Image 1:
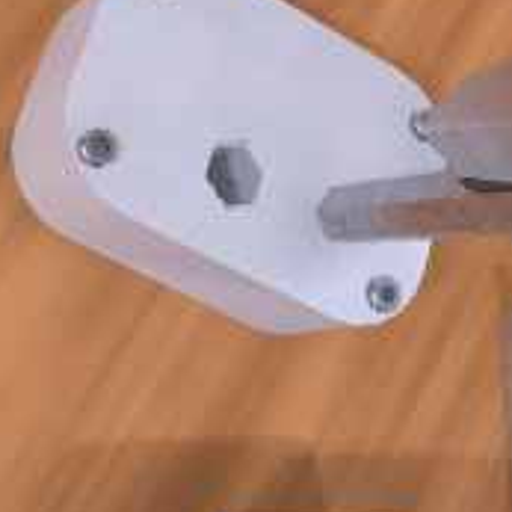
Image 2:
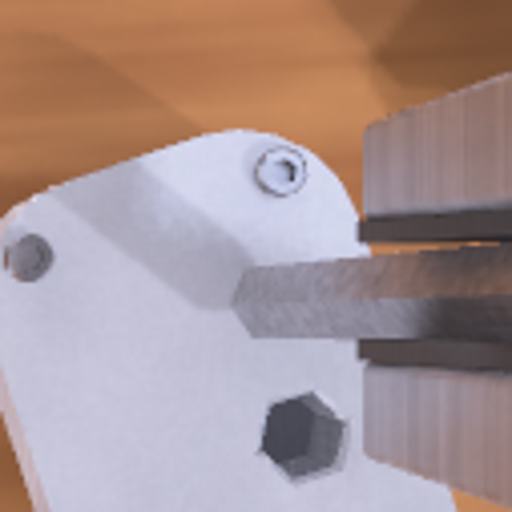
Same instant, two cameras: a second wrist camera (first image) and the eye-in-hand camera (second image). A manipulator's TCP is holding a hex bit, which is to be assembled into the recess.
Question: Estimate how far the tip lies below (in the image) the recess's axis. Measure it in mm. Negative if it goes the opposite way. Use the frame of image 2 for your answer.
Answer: -11.4

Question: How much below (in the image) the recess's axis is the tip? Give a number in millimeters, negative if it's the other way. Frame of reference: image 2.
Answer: -11.4

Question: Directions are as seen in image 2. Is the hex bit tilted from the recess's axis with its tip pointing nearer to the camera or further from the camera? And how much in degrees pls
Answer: Nearer, 7°

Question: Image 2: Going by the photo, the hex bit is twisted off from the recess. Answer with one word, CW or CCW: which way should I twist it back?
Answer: CCW

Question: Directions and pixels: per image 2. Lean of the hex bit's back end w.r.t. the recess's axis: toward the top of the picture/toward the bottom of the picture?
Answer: Up

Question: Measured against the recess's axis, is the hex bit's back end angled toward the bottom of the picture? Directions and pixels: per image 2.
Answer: No

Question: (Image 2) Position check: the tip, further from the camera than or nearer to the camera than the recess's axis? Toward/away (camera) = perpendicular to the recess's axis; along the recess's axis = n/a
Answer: Nearer
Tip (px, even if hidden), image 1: (339,215)
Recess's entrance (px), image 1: (237,174)
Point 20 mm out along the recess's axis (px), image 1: (343,134)
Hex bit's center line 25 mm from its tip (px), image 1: (484,202)
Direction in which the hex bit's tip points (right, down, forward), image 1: [-0.35, 0.07, 0.94]
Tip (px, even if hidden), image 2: (266,301)
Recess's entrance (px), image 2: (304,436)
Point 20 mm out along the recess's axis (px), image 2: (386,462)
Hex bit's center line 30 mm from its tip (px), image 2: (450,293)
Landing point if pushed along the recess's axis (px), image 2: (257,300)
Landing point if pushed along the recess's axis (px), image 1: (325,219)

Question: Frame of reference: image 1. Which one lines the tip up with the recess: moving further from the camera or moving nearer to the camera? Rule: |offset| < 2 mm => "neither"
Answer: Nearer

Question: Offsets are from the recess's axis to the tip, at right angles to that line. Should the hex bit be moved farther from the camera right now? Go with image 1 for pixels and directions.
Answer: No
